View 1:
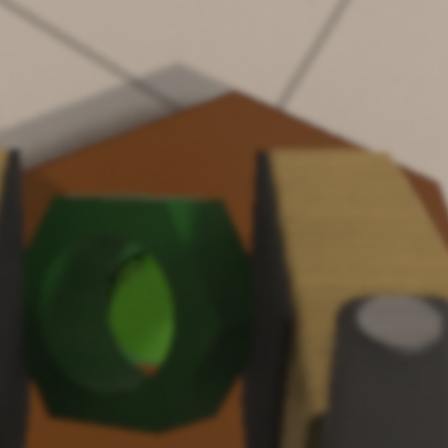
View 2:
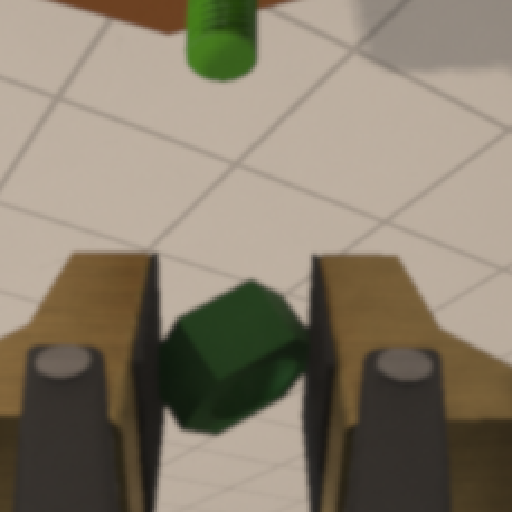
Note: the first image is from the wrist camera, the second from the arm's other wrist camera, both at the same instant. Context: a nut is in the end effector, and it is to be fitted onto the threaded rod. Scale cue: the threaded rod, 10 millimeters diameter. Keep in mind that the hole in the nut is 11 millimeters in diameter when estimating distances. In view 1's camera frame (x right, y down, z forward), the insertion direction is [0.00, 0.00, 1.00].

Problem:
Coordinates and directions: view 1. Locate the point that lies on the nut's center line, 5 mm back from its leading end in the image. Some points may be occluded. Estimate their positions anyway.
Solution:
(131, 309)
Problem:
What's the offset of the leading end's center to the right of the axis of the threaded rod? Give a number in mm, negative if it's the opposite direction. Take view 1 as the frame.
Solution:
0.3
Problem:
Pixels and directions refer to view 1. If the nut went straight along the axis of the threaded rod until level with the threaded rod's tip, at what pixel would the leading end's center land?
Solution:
(159, 268)
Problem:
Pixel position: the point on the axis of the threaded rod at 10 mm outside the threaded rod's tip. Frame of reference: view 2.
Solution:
(220, 116)
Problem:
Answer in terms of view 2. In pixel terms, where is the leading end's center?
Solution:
(213, 330)
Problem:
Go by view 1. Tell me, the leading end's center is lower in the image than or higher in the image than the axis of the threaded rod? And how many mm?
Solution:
Higher, 4.8 mm
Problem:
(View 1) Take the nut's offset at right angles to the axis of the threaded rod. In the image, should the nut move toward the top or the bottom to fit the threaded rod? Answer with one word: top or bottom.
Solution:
bottom
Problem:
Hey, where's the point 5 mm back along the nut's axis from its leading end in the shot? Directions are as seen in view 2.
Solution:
(237, 365)
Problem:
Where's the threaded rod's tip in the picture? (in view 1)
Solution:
(156, 315)
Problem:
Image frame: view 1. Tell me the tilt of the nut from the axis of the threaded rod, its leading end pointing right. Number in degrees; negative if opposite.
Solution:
32.1
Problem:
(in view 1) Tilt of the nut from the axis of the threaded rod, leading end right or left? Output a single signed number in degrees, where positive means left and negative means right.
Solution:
-32.1
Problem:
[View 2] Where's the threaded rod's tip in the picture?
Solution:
(221, 59)
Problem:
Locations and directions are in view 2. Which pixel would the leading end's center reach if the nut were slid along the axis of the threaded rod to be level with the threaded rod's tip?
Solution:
(219, 83)
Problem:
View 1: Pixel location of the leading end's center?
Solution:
(167, 304)
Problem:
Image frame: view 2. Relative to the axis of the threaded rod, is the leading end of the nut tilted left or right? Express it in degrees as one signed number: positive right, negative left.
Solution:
-32.1
